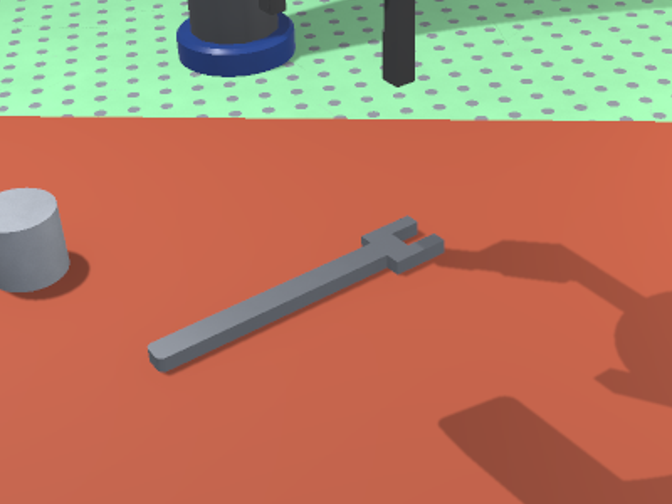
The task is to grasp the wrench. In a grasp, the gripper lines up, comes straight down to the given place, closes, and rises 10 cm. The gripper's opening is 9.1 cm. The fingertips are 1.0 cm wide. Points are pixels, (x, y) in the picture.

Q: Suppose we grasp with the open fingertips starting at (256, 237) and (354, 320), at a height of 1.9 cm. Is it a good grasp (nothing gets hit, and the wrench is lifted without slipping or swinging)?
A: No.
